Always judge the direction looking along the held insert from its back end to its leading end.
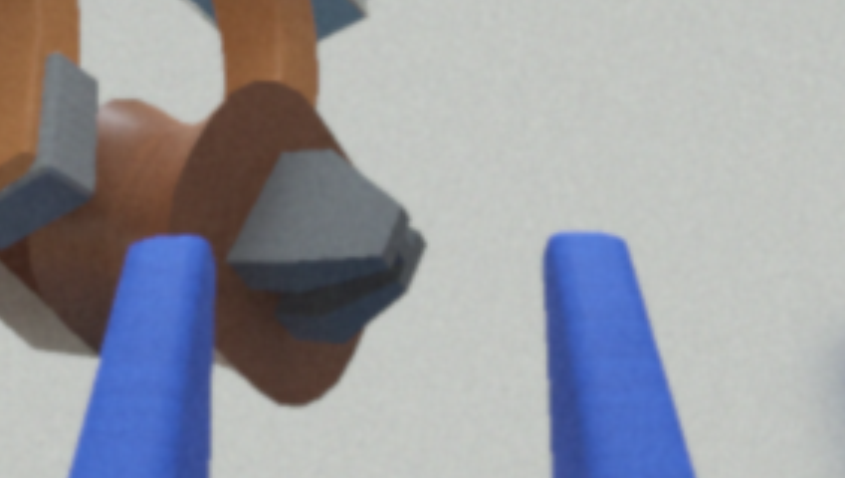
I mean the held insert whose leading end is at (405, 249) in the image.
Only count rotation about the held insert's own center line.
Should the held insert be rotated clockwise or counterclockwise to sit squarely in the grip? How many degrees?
Clockwise, 14°
